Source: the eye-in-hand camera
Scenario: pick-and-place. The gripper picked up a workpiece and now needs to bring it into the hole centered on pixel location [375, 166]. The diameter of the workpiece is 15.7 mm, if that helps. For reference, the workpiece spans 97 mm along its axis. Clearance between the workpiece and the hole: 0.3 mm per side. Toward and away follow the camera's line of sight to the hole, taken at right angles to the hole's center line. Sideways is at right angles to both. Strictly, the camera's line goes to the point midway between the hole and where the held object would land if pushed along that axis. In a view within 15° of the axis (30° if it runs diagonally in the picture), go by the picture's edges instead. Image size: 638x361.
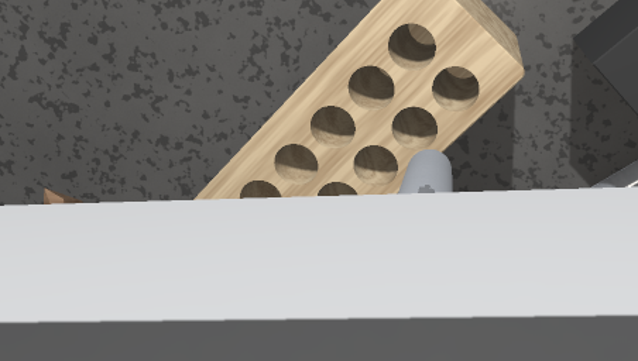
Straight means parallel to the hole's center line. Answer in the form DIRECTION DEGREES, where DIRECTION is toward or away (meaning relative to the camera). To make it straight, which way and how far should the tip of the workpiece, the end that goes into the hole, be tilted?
toward 14
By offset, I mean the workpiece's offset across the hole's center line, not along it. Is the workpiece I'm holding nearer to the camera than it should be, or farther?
It's nearer than it should be.
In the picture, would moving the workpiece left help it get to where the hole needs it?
Yes
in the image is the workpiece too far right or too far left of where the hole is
too far right
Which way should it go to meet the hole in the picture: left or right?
Left
